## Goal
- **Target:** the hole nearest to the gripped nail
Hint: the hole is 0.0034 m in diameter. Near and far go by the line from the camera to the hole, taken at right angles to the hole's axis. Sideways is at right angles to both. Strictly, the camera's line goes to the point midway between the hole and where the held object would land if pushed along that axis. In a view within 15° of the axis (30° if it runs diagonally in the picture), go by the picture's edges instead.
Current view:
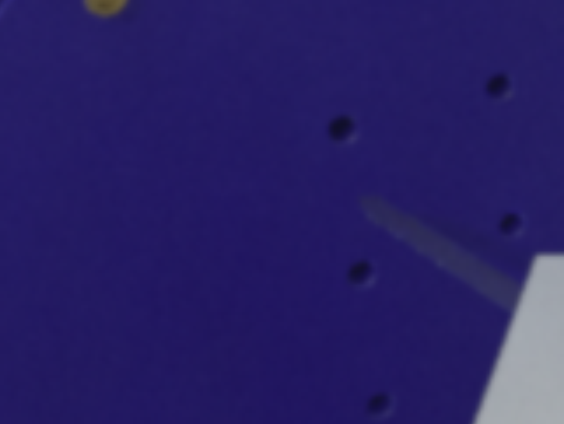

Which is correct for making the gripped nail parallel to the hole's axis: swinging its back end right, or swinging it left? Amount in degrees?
Left, 13 deg

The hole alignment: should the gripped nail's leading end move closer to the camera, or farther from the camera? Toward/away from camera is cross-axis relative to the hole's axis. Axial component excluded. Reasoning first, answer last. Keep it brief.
Leading end at (360, 197), hole at (343, 130)
Gap along the axis ≈ 4.7 mm
Pushed straight in, it lands at (350, 179)
Its miss has a component of 45.4 px farther from the camera
Scale that way ≈ 6.65 px/mm
Offset = 45.4 / 6.65 = 6.8 mm
So: Closer

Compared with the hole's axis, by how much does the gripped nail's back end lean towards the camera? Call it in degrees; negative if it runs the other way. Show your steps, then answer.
Leading end at (360, 197)
30 mm back along its center line: (477, 273)
If it were straight, that would be at (438, 338)
The difference has a component of 26.6 px closer to the camera
At about 7.54 px/mm, that's 26.6 / 7.54 = 3.5 mm
Its back end leans asin(3.5 / 30) = 7° that way, so its leading end points farther from the camera
So: 7

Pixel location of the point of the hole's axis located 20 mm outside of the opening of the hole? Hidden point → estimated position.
(389, 208)

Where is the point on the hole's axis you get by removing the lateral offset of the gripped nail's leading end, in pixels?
(353, 147)
